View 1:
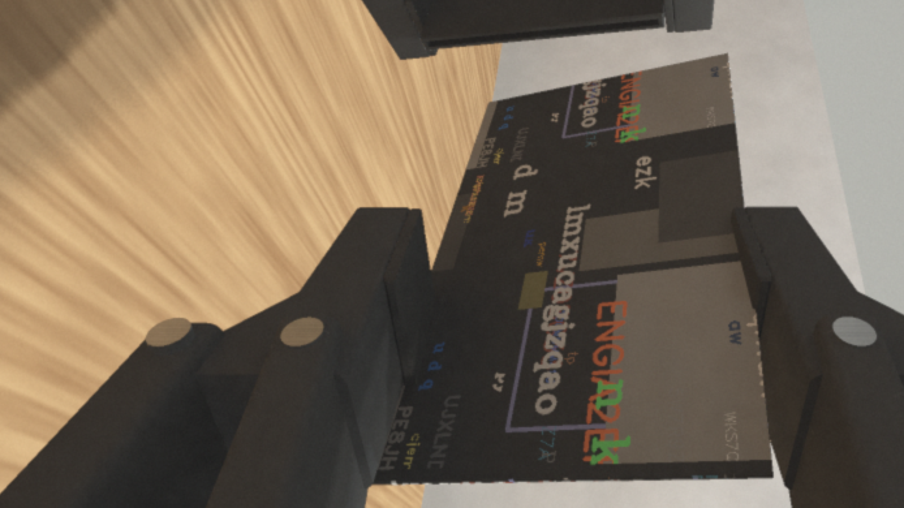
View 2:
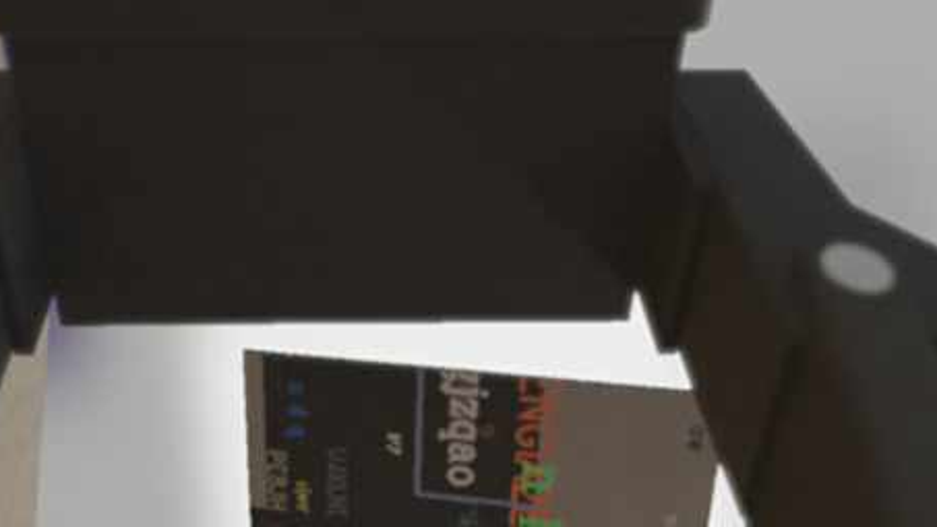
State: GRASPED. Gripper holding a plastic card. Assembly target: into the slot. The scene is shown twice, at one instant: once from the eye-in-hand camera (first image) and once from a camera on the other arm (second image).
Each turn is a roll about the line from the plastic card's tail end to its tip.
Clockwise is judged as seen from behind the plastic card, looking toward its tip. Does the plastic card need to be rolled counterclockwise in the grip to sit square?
No
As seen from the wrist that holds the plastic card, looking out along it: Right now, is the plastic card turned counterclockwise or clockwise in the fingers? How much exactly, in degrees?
18° counterclockwise
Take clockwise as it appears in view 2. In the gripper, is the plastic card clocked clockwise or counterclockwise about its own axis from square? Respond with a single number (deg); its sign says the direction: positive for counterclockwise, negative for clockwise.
-18
